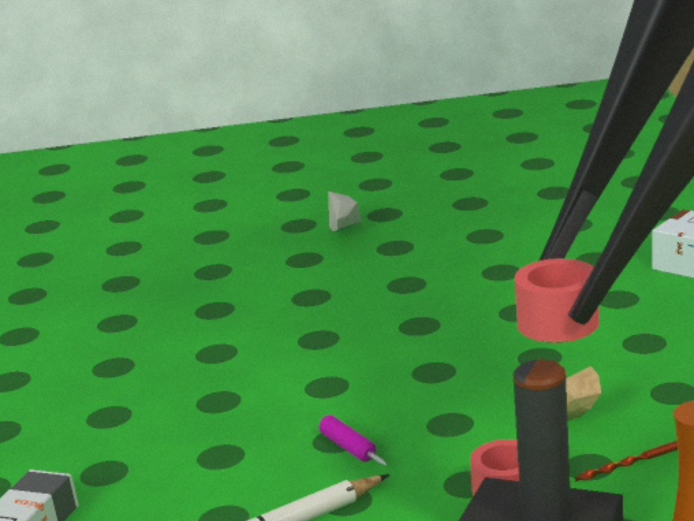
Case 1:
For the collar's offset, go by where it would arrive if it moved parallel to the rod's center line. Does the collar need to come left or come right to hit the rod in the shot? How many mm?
Left, 8 mm
